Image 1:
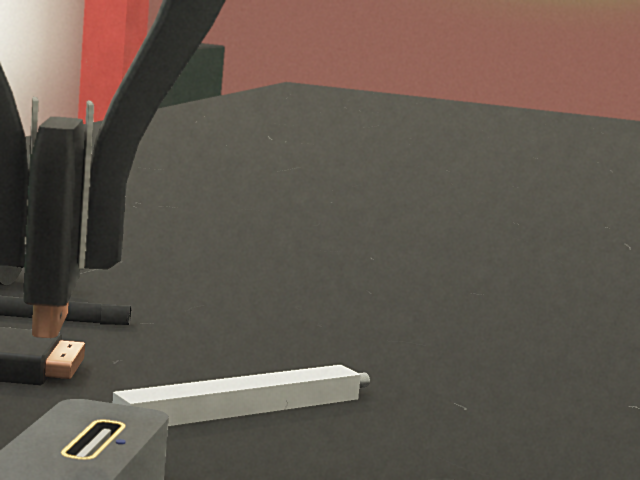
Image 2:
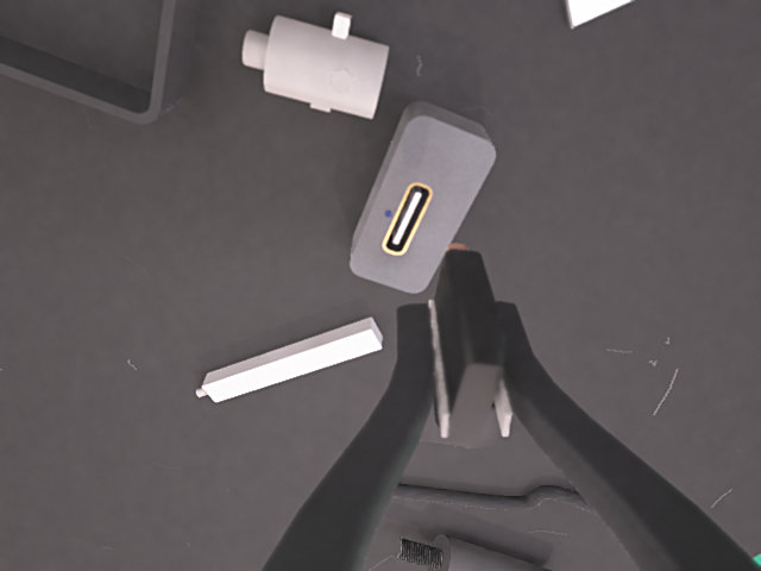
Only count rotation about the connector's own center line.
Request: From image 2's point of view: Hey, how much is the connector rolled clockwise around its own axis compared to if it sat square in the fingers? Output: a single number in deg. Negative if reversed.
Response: +10
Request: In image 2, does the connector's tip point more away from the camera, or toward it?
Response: Away
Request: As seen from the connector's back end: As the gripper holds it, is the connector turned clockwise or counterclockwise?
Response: Clockwise
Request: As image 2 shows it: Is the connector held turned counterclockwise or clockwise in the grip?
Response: Clockwise
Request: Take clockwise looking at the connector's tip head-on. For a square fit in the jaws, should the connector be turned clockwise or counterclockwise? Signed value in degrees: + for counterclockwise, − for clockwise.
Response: -10
